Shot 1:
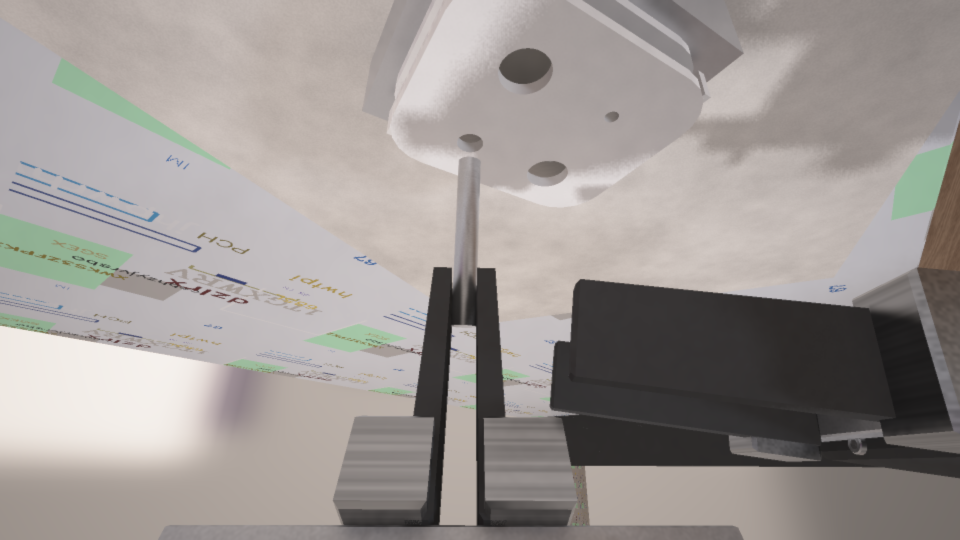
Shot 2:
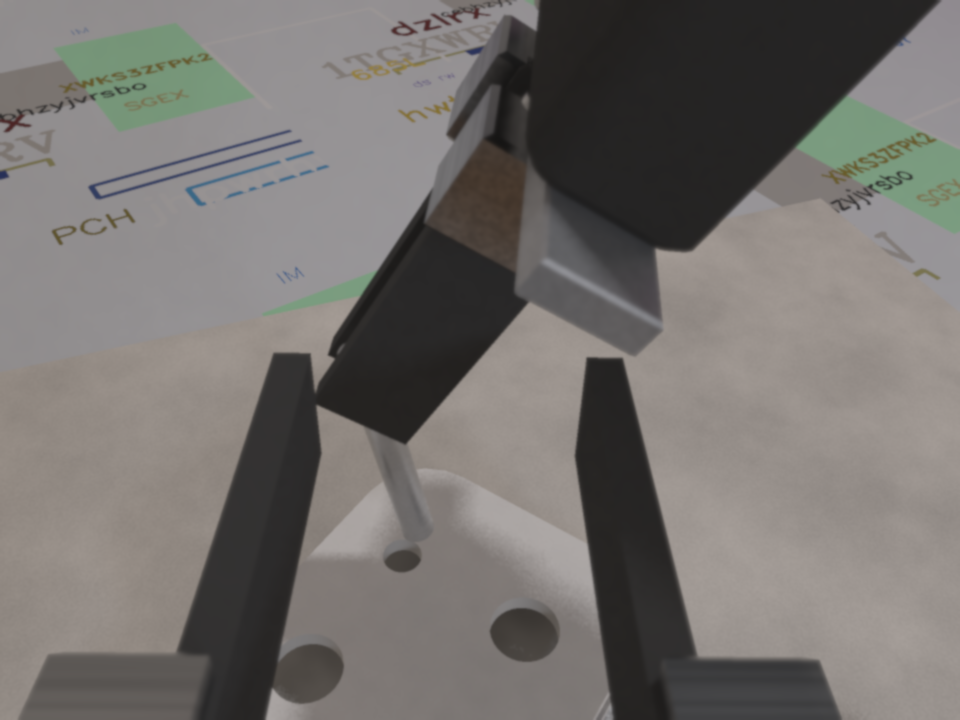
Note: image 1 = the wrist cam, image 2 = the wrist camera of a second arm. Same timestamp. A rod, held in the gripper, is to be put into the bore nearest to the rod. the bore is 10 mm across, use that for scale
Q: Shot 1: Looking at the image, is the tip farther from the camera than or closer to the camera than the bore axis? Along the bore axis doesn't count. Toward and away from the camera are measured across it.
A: Closer
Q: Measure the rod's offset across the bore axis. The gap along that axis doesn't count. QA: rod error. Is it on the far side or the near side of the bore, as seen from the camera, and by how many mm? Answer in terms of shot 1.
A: Near side, 4 mm
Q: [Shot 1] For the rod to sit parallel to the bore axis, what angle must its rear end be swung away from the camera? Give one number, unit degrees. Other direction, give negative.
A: -11.4
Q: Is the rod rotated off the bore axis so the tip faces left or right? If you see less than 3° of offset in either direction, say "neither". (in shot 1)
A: neither
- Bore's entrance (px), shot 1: x=470, y=143
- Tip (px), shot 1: x=469, y=162
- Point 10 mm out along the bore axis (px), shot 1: x=469, y=164
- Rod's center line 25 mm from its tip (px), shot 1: x=467, y=228
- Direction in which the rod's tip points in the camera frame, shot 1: [0.03, -0.97, 0.24]
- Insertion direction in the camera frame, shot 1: [0.01, -0.90, 0.43]
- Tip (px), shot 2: x=418, y=528
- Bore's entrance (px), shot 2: x=402, y=555
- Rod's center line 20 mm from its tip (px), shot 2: x=399, y=475
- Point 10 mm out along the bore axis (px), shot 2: x=401, y=532
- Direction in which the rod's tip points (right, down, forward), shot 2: [0.16, 0.74, 0.66]
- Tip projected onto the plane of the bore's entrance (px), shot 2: x=418, y=557
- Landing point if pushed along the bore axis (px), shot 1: x=470, y=135
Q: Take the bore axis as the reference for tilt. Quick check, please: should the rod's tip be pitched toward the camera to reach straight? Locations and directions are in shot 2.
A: No
